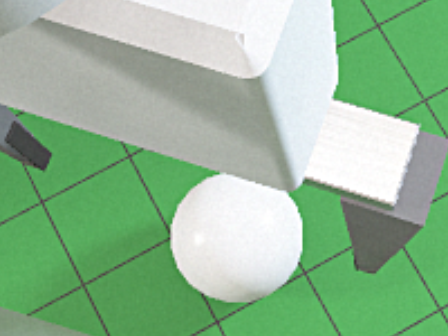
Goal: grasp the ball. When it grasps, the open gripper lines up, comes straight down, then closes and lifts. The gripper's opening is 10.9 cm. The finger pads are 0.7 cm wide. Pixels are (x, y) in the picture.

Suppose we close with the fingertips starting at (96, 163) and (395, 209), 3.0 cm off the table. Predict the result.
It slips out as the fingers close.
